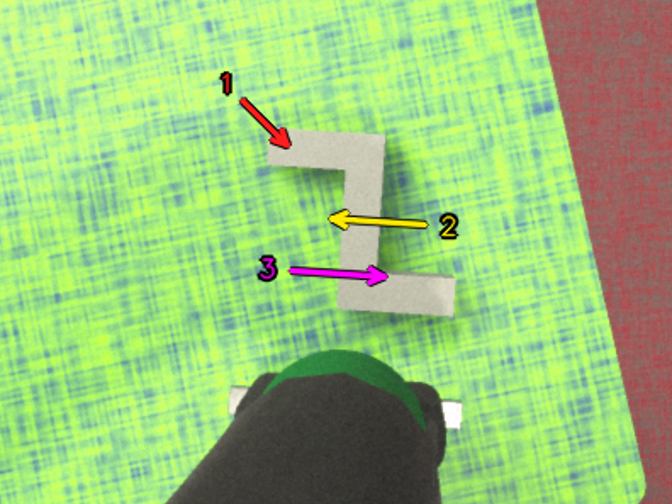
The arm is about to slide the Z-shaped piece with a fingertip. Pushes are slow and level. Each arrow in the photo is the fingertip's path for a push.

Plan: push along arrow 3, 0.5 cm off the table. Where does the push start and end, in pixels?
From (291, 270) to (383, 276)

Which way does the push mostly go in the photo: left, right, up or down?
right

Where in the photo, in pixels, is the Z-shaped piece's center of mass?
(361, 220)

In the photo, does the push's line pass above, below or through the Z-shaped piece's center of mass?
Below it

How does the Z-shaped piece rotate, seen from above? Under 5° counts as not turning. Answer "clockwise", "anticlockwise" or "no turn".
anticlockwise
